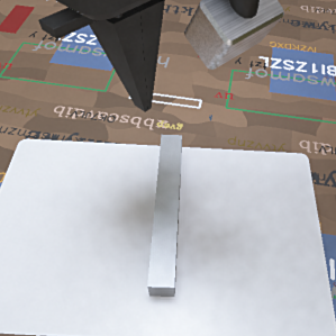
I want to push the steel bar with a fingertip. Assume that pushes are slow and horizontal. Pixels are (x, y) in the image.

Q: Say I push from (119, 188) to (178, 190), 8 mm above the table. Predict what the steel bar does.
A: It slides, and turns clockwise by about 20° (seen from above).
